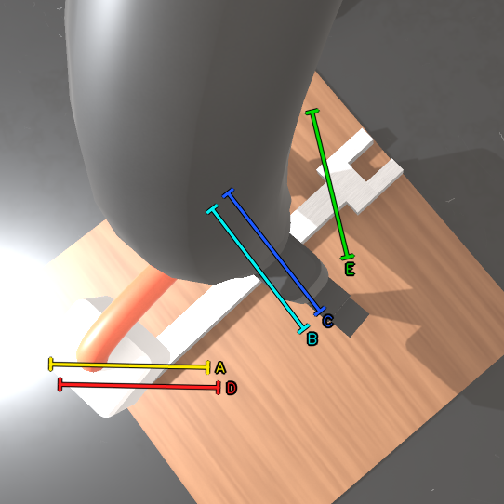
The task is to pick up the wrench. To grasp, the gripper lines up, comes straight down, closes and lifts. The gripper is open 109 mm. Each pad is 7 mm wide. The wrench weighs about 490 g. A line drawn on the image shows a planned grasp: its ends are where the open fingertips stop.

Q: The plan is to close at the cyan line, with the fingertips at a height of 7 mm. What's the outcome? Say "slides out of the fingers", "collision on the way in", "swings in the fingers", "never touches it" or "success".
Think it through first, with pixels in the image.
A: Open fingertips: (212, 208) and (303, 328)
Way in: clear.
The fingers overlap it by 5 mm from their tips.
Width at the pads: 20 mm
Once gripped, the pads press on it about 5° from head-on.
Weight: about 490 g
Center of mass: (273, 251), 16 mm horizontally from the middle of where it's gripped
The pads can hold that.
Answer: success
